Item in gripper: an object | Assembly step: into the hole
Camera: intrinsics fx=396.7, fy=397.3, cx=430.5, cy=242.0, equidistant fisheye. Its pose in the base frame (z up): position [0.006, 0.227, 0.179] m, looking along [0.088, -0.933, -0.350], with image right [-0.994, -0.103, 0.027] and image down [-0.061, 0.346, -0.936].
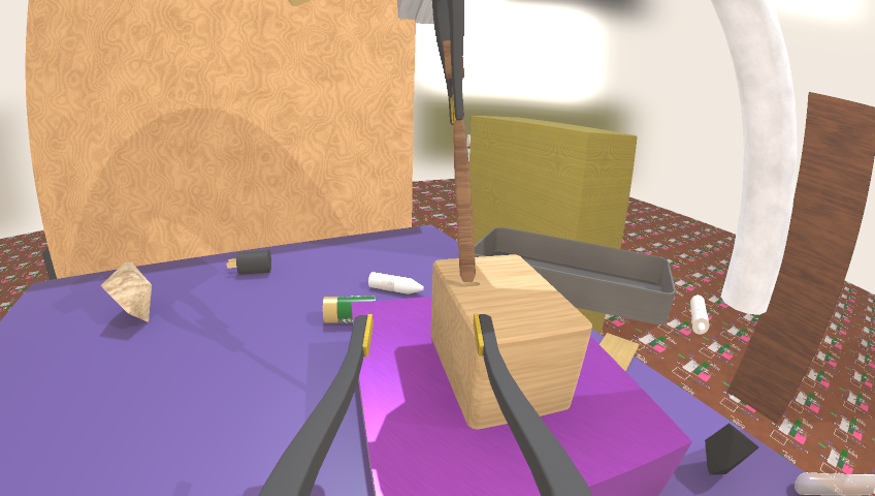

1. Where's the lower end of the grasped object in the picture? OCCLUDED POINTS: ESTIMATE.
(468, 281)

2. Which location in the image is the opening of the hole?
(471, 284)

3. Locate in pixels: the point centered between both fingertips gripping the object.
(457, 122)

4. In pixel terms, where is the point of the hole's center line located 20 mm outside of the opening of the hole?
(473, 251)

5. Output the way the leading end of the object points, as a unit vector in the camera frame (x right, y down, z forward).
[0.05, 1.00, 0.00]

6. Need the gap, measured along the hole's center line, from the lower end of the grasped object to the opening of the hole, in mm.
2.9 mm

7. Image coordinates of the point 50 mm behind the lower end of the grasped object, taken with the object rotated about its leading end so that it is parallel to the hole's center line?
(473, 194)

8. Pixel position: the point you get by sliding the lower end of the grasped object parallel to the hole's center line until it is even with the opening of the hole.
(467, 286)

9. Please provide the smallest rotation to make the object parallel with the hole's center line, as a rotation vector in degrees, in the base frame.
[-20, -7, 0]

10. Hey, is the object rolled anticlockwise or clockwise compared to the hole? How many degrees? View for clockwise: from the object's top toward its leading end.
Unclear from this view: somewhere between 42 degrees clockwise and 12 degrees clockwise. A closer look or another angle would help.

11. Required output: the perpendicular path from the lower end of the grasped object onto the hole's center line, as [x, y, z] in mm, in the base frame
[-2.0, -3.3, 0.0]

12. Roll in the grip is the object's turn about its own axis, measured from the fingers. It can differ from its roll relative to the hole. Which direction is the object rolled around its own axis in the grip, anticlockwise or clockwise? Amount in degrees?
Unclear from this view: probably between 43 degrees clockwise and 12 degrees clockwise. A closer look or another angle would help.

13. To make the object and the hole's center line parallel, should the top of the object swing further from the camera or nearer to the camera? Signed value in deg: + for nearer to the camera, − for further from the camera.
+20

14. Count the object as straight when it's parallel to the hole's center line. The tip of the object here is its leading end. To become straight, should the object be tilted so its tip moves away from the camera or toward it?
It should be tilted so its tip moves away from the camera.

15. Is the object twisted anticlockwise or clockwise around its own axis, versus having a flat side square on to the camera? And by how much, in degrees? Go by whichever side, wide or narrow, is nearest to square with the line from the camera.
Can't tell exactly from this view: somewhere between 12 degrees clockwise and 19 degrees anticlockwise. I'd look again from closer, or from another side.

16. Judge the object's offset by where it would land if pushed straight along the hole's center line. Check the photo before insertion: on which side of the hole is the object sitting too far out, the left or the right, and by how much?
The left, 2.0 mm

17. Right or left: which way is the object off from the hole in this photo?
It's off to the left.

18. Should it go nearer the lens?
No

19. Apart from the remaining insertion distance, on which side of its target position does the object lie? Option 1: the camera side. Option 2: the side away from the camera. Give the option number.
1

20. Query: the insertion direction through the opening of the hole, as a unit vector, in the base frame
[0.00, 0.00, -1.00]

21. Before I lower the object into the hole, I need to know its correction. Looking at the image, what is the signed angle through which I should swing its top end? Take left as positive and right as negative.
-7°

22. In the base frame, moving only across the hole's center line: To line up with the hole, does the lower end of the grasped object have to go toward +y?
No
